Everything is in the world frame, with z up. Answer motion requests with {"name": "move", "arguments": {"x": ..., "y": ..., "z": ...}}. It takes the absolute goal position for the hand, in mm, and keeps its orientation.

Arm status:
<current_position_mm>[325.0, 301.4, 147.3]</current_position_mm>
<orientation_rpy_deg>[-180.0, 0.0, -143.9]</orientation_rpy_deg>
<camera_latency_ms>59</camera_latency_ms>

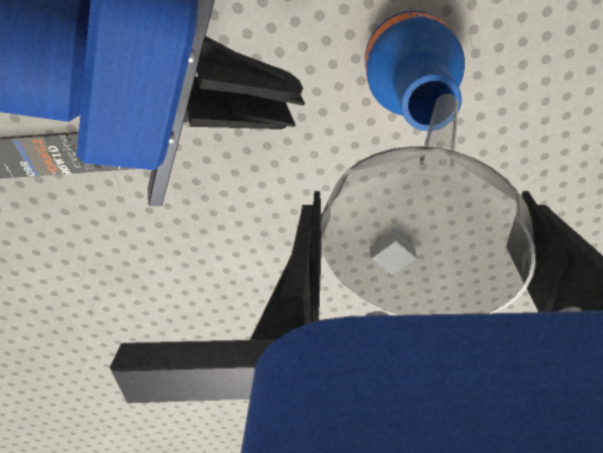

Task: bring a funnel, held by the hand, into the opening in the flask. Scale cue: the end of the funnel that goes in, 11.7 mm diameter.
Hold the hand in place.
{"name": "move", "arguments": {"x": 325.0, "y": 301.4, "z": 147.3}}
